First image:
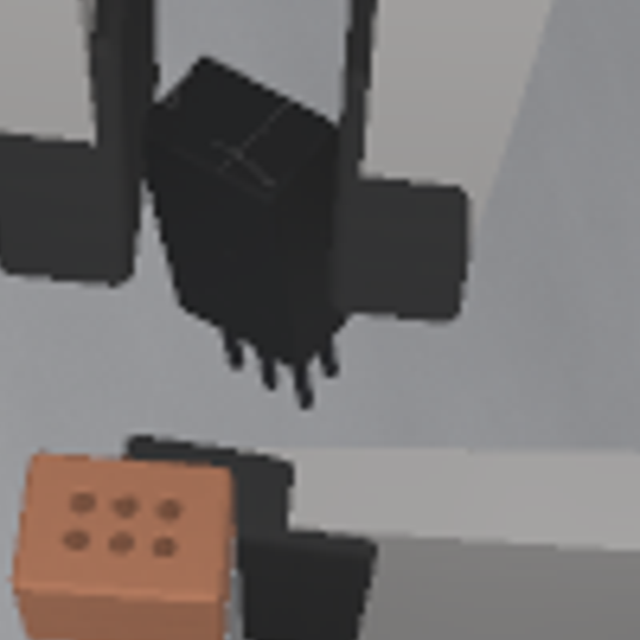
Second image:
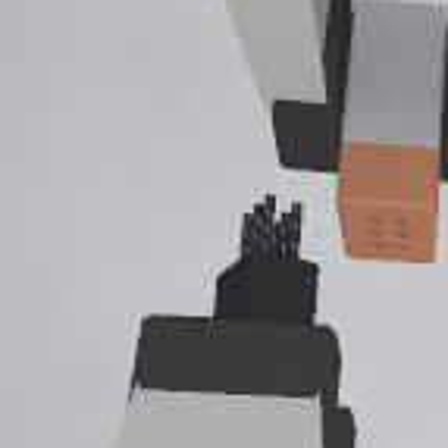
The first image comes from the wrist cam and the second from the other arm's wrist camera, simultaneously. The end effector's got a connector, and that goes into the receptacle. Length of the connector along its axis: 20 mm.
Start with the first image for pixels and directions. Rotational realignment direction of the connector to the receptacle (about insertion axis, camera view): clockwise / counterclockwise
counterclockwise
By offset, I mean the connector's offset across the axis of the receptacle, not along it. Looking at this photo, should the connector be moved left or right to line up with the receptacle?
It should be moved left.
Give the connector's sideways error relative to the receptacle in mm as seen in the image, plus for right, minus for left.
+10 mm
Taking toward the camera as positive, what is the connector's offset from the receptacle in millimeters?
-8 mm
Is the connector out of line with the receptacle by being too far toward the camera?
No
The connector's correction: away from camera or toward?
Toward the camera.
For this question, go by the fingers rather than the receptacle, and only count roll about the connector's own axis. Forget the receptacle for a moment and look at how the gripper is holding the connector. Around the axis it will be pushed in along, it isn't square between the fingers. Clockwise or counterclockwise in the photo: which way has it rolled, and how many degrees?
clockwise, 32 degrees
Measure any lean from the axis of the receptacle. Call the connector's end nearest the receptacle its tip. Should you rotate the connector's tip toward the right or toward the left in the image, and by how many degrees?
Toward the left, 6°
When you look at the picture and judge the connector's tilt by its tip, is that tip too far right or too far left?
The tip is too far right.
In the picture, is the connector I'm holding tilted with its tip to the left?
No
